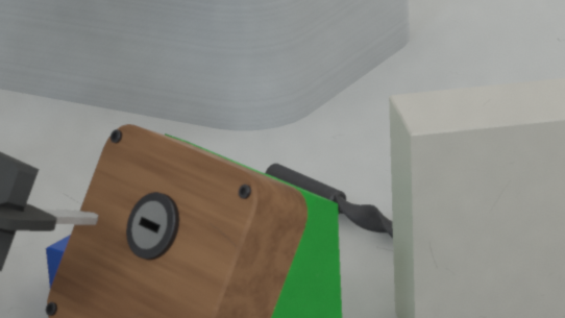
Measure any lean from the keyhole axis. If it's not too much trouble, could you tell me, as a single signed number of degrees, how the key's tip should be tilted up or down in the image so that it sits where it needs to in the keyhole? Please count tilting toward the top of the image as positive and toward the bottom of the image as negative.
-11°
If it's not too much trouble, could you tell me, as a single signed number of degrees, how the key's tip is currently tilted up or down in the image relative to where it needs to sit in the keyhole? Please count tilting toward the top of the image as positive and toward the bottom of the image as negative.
+11°
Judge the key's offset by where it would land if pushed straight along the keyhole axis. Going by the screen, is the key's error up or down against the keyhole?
The error is down on the screen.
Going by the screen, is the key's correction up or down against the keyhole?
The correction is up on the screen.
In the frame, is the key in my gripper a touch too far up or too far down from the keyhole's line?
down
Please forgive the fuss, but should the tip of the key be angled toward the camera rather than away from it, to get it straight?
No
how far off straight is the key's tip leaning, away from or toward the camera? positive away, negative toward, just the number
-2°
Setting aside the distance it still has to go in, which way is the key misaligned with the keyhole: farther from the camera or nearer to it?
Farther
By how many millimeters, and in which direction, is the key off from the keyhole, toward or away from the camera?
4.3 mm away from the camera
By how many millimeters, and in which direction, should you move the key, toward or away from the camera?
4.3 mm toward the camera
